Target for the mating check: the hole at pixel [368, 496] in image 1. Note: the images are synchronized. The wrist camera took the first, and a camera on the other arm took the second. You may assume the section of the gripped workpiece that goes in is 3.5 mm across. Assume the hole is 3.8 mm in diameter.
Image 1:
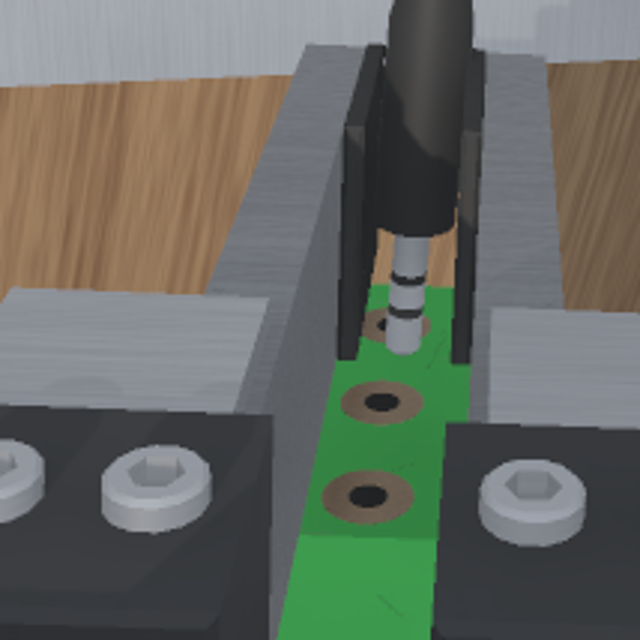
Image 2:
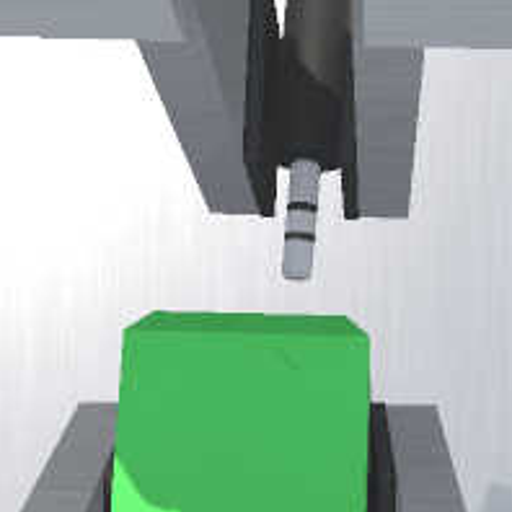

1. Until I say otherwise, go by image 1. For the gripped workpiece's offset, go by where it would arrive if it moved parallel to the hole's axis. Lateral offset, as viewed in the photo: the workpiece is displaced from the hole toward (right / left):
Right
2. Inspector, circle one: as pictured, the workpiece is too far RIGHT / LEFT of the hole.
Right
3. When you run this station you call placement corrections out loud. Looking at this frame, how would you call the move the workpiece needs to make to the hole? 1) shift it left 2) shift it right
1
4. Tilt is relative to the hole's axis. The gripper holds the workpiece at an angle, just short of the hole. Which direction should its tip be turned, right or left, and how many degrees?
Right, 3 degrees
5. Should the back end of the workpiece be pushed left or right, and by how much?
Left, 3°
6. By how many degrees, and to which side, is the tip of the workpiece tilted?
3° to the left
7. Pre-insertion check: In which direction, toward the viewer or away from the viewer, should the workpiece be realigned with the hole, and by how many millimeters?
Toward the viewer, 13 mm
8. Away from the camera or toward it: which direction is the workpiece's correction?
Toward the camera.
